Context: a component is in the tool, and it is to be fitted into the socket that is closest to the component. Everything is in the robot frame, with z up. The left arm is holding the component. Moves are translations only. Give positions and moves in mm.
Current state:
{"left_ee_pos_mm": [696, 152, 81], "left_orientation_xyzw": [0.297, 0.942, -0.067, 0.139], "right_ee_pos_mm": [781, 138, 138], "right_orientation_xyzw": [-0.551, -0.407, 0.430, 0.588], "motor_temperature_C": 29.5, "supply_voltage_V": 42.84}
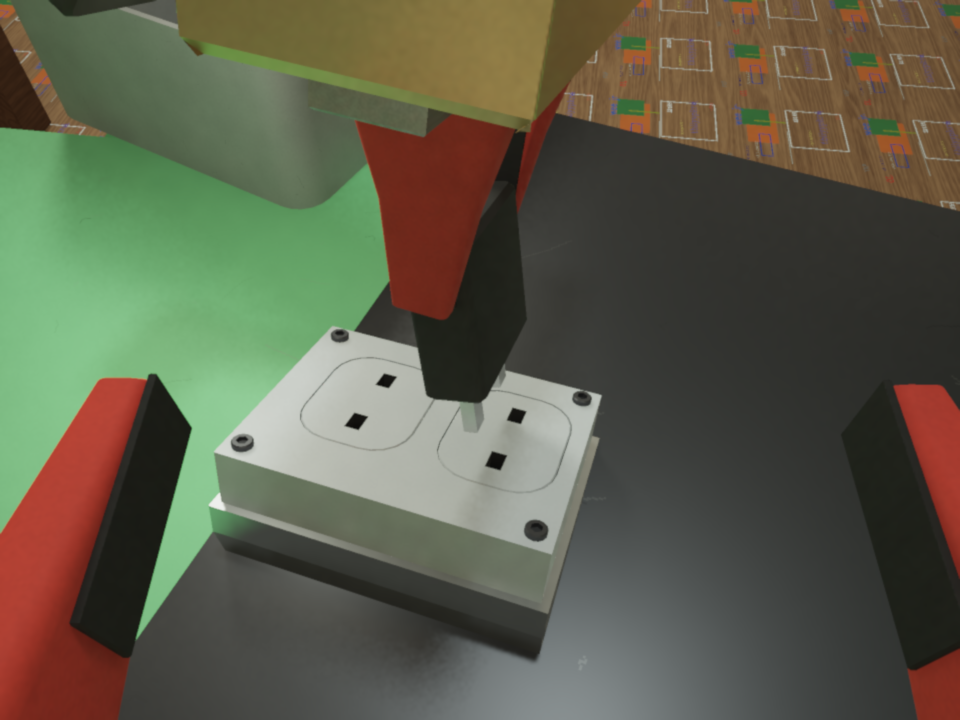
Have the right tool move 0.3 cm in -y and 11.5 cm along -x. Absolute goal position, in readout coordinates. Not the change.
[666, 135, 138]
